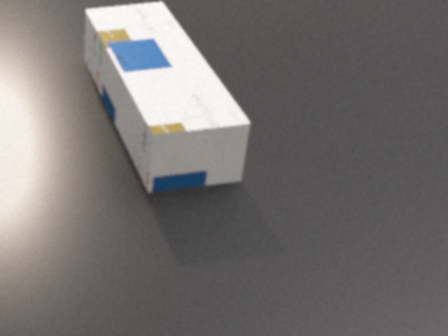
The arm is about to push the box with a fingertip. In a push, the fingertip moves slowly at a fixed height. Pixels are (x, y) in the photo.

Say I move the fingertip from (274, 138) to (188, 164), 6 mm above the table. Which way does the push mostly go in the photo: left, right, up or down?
left

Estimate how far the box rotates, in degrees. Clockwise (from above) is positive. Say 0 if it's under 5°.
24
